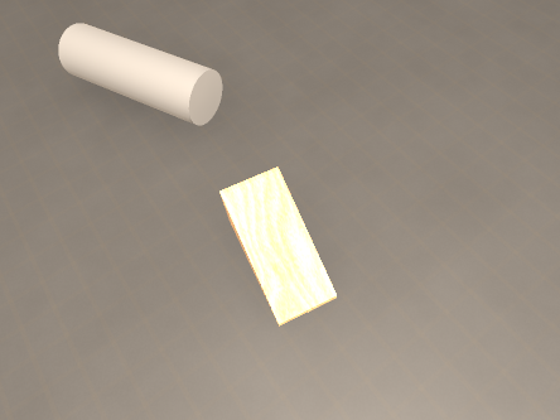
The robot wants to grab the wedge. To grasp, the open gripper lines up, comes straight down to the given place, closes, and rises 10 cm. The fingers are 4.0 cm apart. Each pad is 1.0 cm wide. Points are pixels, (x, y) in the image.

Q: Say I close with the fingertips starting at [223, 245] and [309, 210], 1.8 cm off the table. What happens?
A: It's held firmly, and lifts cleanly.
